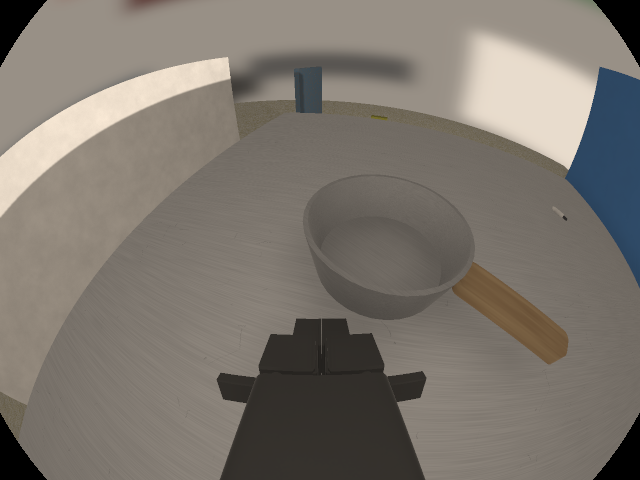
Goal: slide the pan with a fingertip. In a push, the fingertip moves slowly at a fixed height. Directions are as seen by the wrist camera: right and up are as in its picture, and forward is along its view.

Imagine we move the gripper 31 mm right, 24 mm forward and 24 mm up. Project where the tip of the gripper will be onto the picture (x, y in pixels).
(365, 286)

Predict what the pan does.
It slides along with almost no turn.

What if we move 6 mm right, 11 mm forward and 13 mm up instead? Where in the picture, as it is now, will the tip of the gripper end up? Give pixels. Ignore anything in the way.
(331, 307)

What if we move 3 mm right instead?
(325, 333)
